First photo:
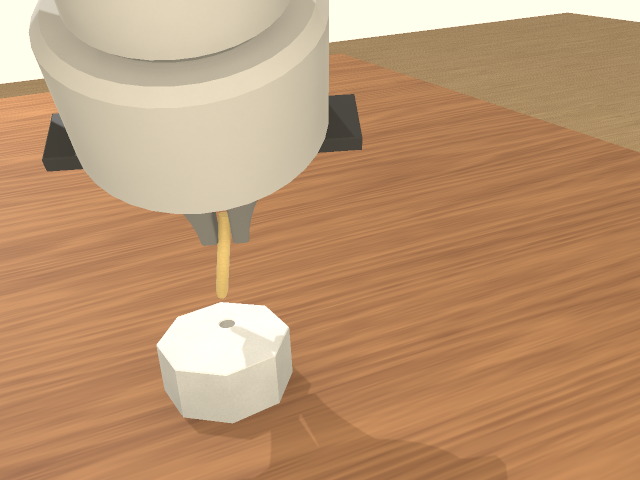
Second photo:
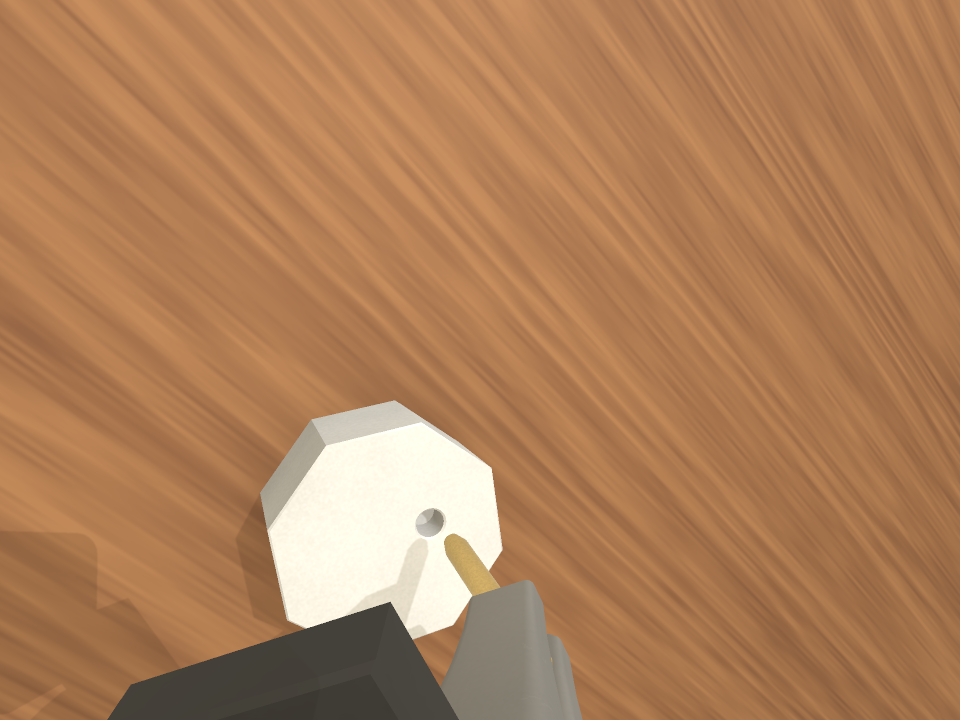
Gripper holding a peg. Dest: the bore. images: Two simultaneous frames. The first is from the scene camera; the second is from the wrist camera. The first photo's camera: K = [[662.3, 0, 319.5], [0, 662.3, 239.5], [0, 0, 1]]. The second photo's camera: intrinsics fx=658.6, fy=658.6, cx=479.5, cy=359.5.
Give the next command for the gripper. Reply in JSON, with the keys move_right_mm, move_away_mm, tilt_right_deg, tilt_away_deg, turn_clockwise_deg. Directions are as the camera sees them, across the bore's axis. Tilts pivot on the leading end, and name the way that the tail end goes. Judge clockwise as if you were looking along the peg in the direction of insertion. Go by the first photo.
{"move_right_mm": 0.8, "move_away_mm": -1.2, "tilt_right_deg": -8, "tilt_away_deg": 3, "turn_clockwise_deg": 0}
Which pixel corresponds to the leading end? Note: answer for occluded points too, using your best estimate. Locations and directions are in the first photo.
(221,296)
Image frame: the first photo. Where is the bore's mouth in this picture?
(227,323)
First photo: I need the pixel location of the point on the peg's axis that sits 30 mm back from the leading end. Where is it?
(224,230)
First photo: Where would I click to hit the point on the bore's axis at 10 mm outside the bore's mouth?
(224,302)
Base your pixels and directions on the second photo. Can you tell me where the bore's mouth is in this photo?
(430,524)
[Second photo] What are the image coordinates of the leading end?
(451,540)
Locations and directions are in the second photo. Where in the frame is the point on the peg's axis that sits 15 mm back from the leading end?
(481,584)
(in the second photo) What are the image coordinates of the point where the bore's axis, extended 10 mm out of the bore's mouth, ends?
(445,542)
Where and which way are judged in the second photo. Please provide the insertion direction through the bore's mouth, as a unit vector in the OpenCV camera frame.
[-0.37, -0.15, 0.92]
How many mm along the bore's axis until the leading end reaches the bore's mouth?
12.4 mm
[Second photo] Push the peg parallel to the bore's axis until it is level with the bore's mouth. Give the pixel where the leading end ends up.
(433,518)
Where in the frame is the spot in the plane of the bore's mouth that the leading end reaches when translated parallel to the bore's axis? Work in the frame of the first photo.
(225,321)
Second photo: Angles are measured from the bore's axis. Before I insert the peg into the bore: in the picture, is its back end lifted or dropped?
Dropped
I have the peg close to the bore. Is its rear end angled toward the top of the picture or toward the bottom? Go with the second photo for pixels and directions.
Bottom
